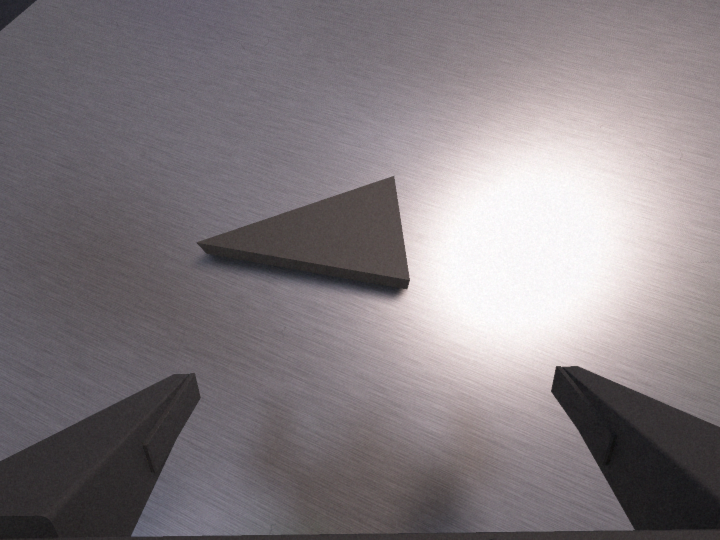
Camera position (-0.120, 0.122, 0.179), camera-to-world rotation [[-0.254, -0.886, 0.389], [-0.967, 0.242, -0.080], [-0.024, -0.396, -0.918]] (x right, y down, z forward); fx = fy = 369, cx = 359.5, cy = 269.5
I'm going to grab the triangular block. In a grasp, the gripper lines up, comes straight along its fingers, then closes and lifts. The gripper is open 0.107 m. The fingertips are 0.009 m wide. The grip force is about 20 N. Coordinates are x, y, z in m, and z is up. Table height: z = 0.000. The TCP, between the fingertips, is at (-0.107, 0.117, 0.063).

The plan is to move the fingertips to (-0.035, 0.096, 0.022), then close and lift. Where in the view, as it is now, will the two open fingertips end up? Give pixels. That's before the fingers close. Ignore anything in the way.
(264, 231) and (485, 226)

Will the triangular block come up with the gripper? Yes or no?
No

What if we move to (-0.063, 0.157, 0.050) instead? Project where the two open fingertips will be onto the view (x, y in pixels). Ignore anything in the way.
(96, 297) and (381, 290)

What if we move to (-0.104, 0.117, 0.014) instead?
(246, 389) and (496, 384)

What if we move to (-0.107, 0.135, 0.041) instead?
(174, 404) and (477, 398)

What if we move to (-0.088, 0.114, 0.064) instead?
(200, 321) and (534, 313)

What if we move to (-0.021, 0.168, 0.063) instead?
(46, 193) and (324, 185)

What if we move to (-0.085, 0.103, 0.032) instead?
(260, 328) and (524, 322)

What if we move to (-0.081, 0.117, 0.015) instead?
(238, 337) and (476, 332)
